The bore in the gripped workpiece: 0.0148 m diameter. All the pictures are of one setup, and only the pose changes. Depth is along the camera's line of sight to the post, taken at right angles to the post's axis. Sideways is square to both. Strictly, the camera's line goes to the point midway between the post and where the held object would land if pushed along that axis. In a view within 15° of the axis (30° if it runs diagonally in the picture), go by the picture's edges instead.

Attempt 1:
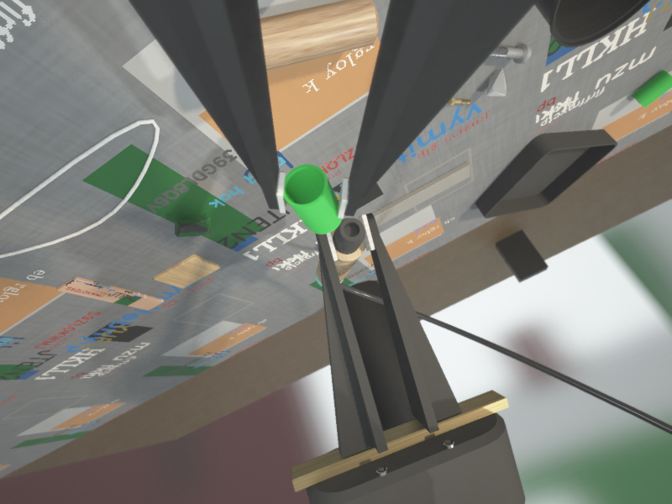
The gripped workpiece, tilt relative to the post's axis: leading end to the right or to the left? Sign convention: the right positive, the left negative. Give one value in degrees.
18
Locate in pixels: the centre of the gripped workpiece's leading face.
(323,215)

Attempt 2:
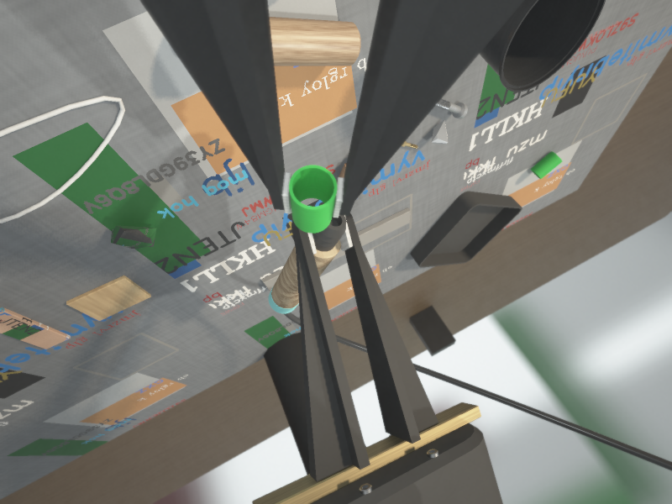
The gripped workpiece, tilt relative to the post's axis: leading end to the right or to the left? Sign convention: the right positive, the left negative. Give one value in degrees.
8
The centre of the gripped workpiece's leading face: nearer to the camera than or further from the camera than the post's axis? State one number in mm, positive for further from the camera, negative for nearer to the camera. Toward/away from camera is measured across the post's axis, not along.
-7.8
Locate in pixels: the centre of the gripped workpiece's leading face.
(312,214)

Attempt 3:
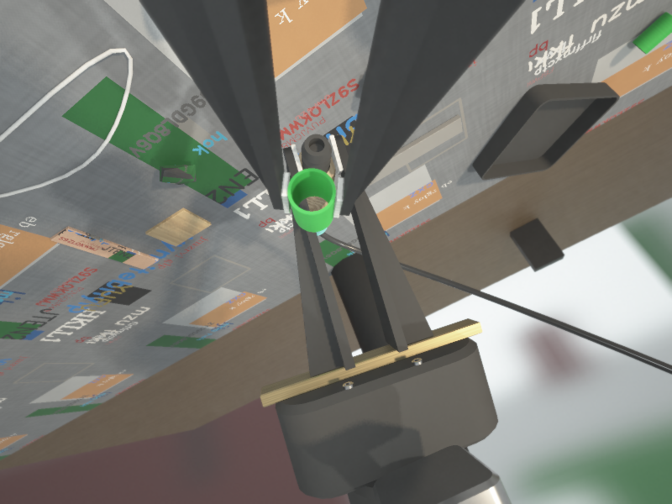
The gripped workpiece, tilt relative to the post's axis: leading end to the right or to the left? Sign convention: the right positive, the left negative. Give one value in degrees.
2
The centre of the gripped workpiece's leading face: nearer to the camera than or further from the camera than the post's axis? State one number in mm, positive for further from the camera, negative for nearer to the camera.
-33.8
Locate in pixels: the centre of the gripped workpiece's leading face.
(314,212)

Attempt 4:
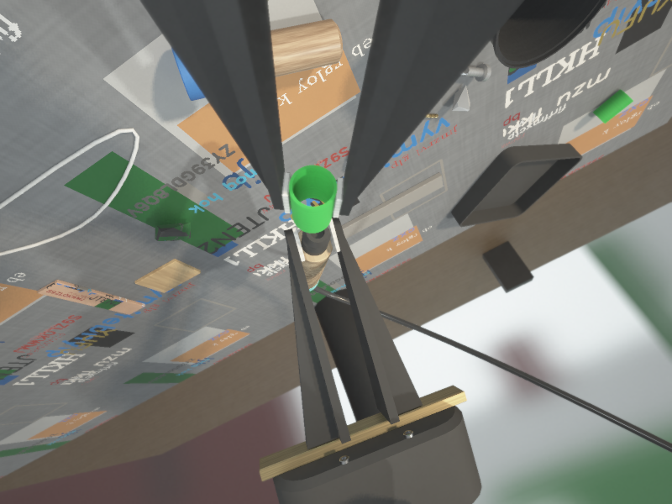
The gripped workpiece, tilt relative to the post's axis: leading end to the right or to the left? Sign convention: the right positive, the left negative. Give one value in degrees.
3
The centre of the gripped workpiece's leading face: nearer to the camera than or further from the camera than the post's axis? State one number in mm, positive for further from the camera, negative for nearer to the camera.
-1.6
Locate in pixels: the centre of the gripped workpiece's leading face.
(312,214)

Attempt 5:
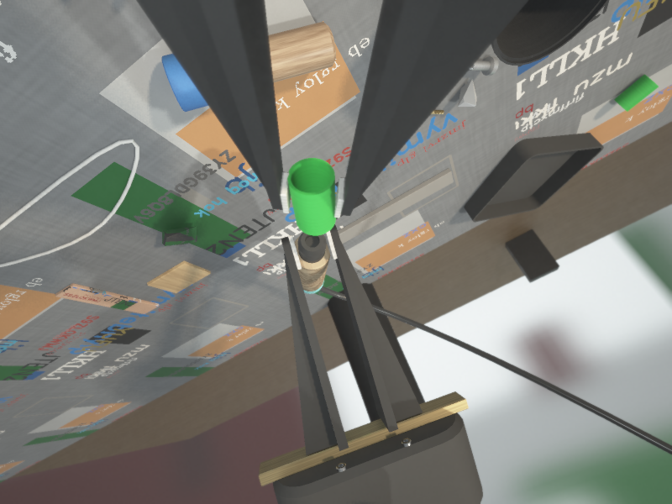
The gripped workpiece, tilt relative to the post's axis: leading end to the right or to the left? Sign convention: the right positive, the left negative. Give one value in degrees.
6
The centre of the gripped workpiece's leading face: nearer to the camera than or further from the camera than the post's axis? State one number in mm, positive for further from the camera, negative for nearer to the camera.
2.4
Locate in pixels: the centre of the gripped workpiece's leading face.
(315,218)

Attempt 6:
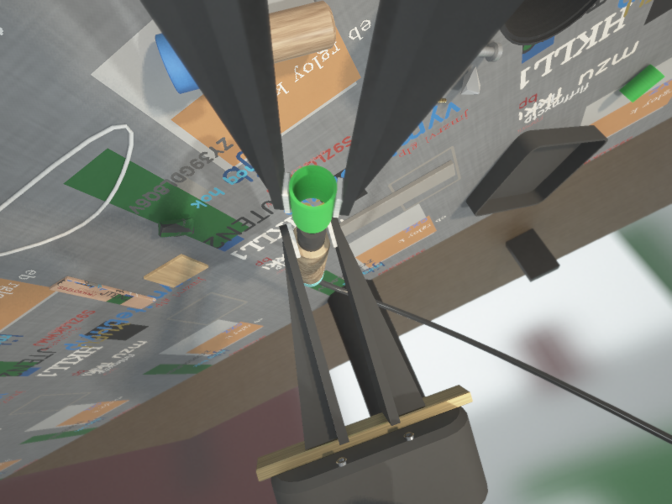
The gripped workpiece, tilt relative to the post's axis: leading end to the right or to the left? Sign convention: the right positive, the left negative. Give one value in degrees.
0
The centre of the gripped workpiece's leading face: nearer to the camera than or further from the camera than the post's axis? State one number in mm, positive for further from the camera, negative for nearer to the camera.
0.0
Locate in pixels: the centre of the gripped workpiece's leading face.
(312,214)

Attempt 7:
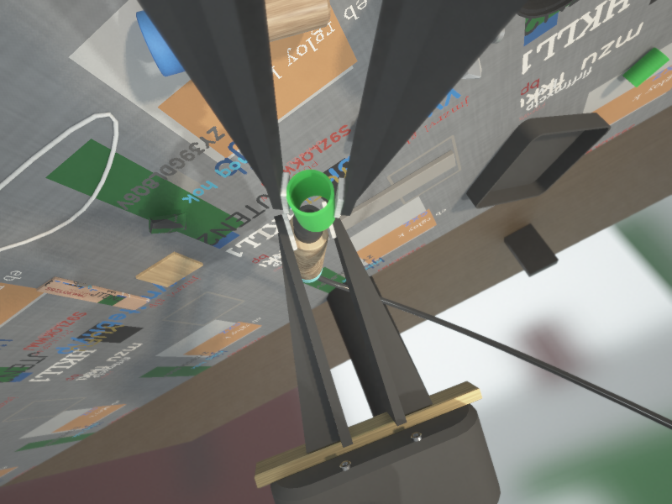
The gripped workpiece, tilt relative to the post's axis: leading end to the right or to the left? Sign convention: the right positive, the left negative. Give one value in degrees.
6
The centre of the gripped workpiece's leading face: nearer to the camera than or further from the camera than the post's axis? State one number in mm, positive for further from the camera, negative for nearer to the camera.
-0.4
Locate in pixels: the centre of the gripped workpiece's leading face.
(316,212)

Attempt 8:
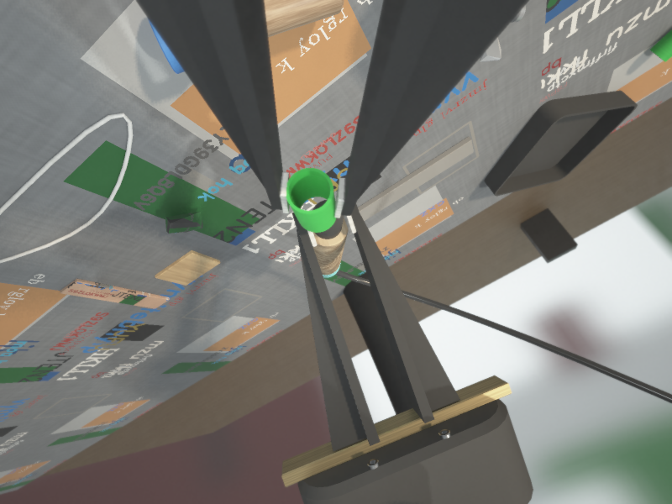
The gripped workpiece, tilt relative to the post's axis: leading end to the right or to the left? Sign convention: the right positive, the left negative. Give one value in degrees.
5
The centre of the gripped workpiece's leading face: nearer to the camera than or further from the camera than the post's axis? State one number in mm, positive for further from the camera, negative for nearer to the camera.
-1.2
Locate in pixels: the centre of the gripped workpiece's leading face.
(317,213)
